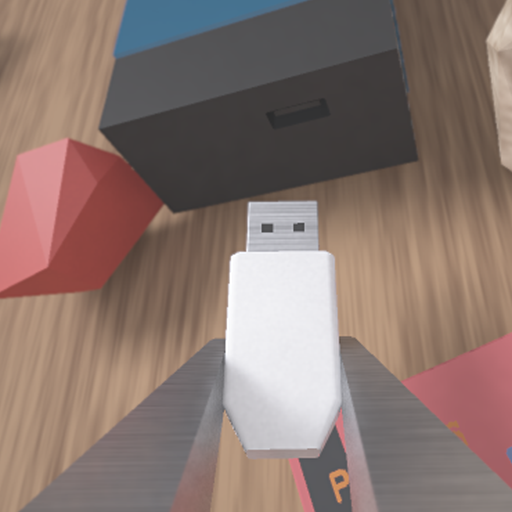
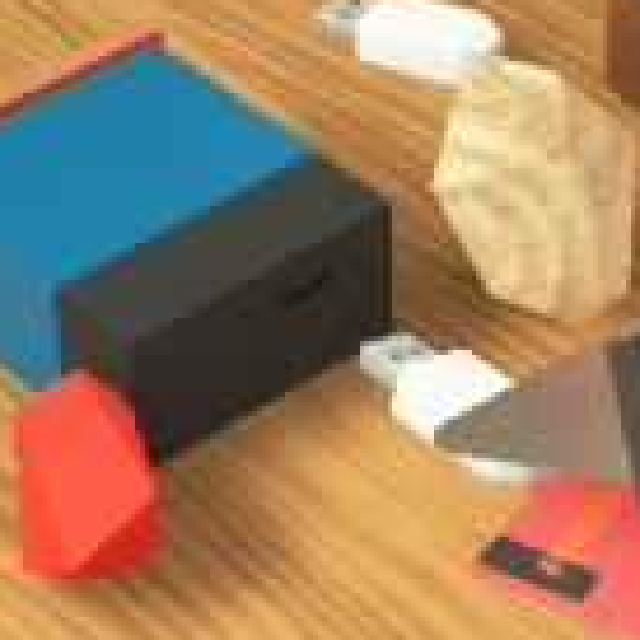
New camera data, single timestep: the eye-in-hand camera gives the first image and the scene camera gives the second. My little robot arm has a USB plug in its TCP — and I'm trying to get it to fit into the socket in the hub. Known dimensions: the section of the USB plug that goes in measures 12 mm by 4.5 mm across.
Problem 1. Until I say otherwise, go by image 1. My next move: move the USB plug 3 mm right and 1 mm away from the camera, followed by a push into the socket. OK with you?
No. Roll the USB plug 18.1° counterclockwise, as seen from its tail end. Then make that move, and slide it straight in.
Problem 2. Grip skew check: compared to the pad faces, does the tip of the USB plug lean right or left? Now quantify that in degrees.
0.0°
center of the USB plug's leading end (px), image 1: (283,208)
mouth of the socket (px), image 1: (298,114)
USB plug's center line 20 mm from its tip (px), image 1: (283,310)
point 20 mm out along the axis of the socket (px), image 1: (299,192)
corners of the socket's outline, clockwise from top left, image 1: (265,112), (324,97), (331,115), (273,129)
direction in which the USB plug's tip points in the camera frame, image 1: [-0.02, -0.86, 0.51]
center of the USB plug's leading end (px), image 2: (382,349)
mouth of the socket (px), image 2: (306,289)
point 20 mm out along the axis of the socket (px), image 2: (377,339)
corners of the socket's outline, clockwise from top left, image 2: (279,292), (331,264), (331,285), (280,313)
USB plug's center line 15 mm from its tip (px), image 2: (439,388)
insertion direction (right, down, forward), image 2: [-0.63, -0.51, 0.59]
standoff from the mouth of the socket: 24 mm
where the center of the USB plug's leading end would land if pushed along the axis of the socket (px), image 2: (295,287)
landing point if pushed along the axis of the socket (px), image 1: (283,111)
